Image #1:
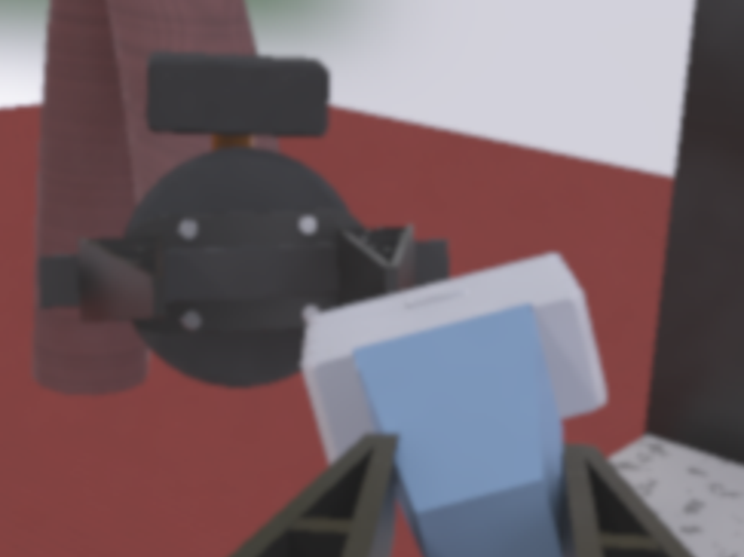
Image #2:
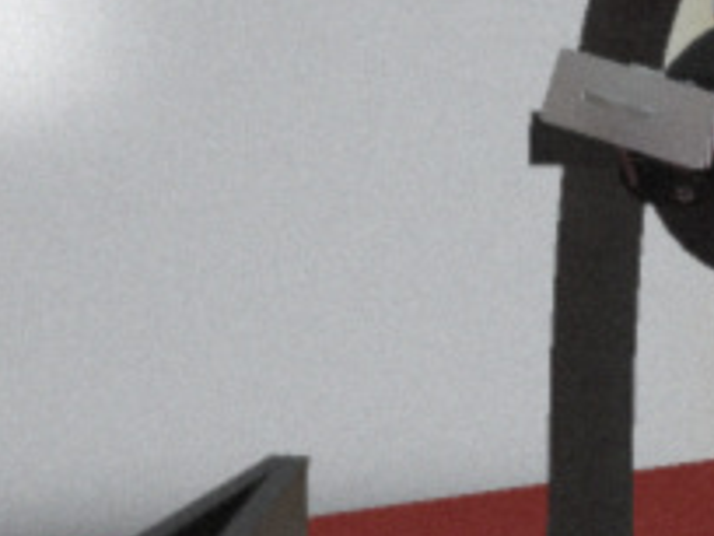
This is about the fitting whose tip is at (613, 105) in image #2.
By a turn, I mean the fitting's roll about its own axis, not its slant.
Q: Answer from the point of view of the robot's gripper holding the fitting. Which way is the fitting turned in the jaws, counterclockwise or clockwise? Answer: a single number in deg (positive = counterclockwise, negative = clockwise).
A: 16.7

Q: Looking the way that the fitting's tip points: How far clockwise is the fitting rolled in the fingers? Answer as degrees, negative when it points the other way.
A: -16.7
